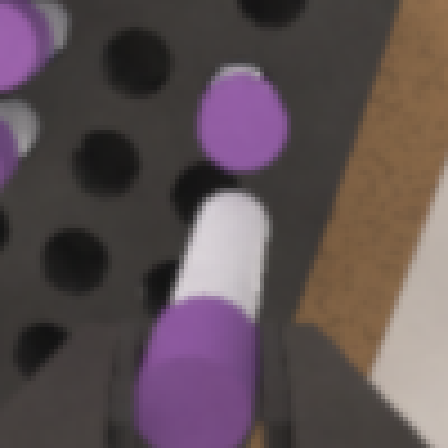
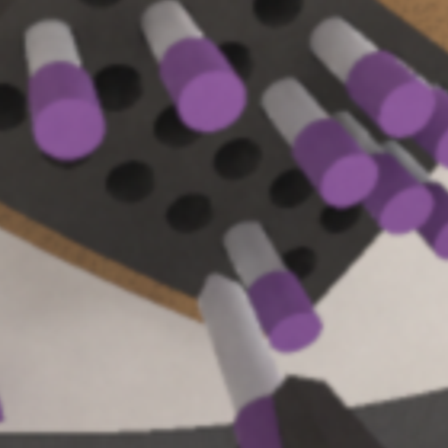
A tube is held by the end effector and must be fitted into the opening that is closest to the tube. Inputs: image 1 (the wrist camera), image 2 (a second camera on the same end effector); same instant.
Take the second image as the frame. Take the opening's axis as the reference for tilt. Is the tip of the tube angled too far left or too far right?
Too far right
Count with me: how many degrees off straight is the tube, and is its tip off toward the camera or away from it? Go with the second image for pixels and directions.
8 degrees, away from the camera.
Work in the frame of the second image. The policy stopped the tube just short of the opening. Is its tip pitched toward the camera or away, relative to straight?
Its tip is pitched away from the camera.
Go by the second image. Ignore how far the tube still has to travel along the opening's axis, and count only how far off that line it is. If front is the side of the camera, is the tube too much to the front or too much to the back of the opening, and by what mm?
Too much to the back, 4.9 mm.
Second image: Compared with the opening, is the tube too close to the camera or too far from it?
Too far
